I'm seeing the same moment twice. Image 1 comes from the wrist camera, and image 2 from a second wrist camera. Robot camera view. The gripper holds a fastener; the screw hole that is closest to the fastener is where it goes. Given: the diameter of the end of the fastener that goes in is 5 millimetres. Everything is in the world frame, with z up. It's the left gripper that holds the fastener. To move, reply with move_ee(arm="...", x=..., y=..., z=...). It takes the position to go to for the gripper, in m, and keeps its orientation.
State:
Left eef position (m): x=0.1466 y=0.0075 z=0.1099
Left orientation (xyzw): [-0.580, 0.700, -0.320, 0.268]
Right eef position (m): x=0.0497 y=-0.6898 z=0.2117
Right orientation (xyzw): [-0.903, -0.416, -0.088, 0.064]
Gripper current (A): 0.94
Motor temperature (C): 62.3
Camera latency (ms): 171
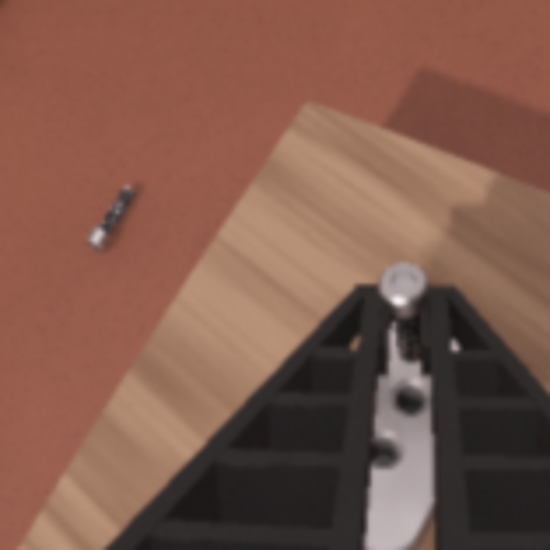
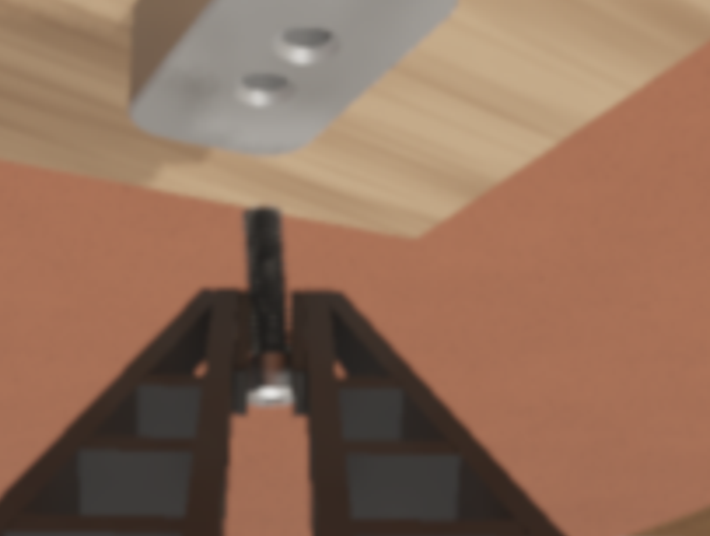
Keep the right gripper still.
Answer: move_ee(arm="right", x=0.0497, y=-0.6898, z=0.2117)
